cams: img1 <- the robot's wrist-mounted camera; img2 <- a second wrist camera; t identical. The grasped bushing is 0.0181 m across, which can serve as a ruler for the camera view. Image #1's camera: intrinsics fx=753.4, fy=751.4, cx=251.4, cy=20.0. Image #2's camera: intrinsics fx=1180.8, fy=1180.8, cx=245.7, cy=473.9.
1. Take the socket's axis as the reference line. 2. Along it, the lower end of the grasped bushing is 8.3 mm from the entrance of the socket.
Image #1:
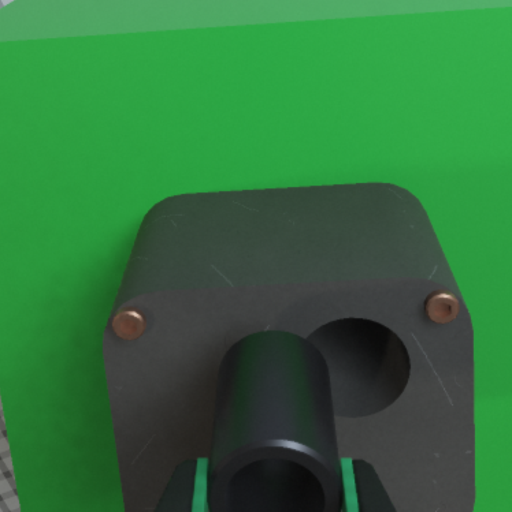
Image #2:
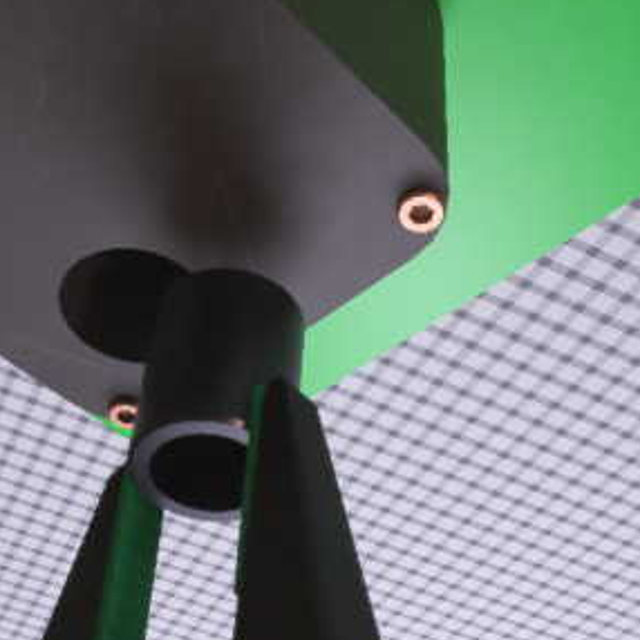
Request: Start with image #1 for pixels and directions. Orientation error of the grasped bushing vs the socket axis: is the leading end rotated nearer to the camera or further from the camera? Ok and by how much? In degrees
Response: 0°

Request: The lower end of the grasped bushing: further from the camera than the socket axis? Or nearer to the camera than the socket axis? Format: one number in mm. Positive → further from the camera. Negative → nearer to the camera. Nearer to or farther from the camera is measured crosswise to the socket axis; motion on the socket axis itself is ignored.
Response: -6

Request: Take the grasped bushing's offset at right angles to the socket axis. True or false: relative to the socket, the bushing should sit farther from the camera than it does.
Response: True
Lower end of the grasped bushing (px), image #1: [273, 379]
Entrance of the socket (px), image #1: [352, 368]
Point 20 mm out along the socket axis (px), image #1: [367, 460]
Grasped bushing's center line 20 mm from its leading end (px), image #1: [274, 480]
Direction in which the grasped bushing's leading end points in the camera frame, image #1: [0.02, -0.23, 0.97]
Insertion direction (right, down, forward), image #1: [0.02, -0.23, 0.97]
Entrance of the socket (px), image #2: [135, 308]
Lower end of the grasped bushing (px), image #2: [229, 326]
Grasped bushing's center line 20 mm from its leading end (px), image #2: [212, 452]
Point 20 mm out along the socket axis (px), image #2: [110, 424]
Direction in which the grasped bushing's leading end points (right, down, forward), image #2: [0.09, -0.77, 0.63]
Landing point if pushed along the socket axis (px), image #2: [236, 279]
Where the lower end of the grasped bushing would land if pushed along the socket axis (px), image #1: [273, 345]
